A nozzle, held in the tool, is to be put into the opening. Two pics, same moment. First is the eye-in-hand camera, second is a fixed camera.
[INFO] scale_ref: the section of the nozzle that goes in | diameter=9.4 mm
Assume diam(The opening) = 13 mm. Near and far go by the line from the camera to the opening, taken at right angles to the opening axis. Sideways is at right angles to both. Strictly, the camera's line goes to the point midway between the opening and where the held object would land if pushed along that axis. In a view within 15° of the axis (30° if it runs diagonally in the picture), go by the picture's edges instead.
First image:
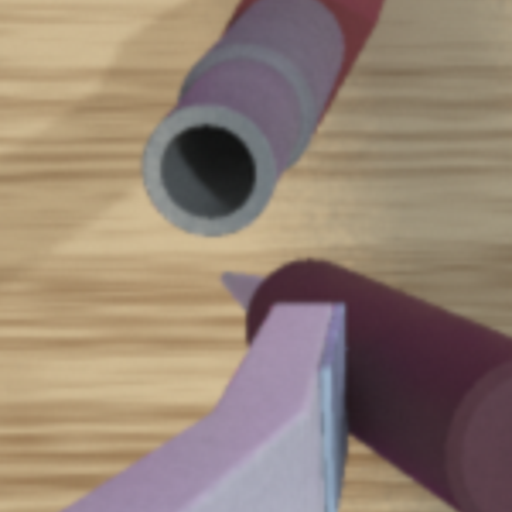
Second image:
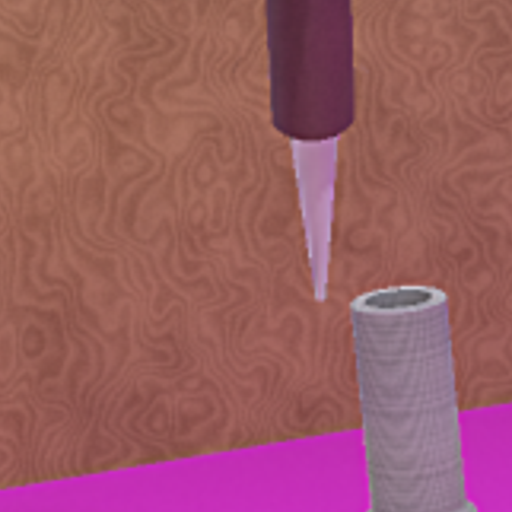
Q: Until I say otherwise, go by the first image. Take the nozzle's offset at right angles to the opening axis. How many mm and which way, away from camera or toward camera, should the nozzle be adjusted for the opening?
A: 11.4 mm toward the camera.
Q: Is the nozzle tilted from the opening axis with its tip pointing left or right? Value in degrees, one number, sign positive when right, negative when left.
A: -14
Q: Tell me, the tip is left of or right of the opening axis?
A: Right
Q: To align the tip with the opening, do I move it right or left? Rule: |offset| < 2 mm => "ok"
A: Left
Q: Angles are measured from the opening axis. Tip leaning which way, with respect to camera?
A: Away from the camera.
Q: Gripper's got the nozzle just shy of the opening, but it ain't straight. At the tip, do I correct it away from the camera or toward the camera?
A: Toward
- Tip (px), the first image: (227, 278)
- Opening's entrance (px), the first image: (208, 172)
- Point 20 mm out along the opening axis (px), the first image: (186, 206)
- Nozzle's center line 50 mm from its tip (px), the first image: (331, 336)
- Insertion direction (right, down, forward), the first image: [-0.02, -0.33, 0.95]
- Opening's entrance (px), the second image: (398, 298)
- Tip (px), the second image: (320, 297)
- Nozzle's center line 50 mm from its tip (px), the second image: (311, 76)
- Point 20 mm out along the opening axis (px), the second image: (388, 197)
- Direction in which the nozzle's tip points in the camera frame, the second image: [0.12, 0.80, 0.59]
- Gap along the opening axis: 1.5 mm
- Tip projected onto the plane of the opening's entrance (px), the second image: (321, 305)
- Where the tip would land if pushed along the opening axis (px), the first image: (228, 275)
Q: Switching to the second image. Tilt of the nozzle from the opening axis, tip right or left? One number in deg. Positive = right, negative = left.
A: -3
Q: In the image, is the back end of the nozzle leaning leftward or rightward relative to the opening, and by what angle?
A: Rightward, 3°
